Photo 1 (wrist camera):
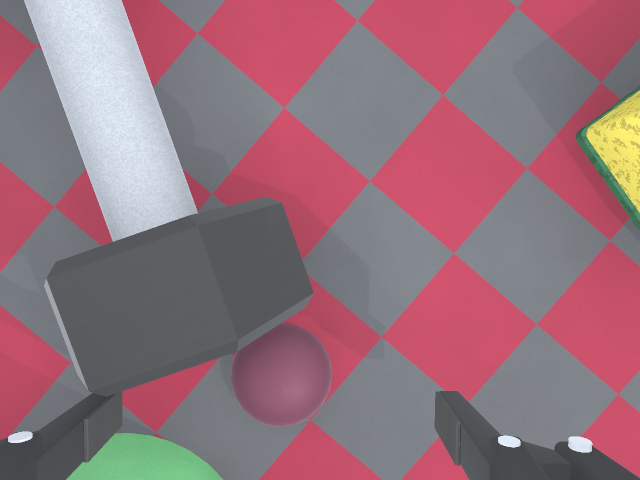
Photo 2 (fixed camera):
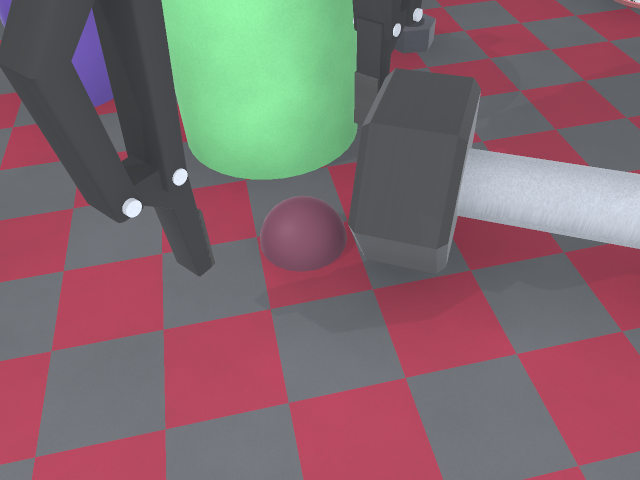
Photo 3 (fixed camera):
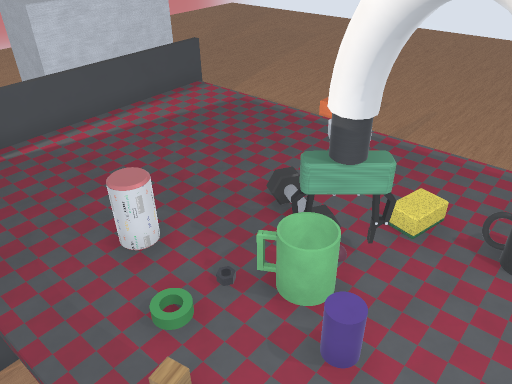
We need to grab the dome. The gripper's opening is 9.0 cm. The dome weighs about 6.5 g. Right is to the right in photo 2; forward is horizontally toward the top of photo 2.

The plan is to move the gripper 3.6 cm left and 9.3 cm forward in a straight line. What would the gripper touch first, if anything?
The mug
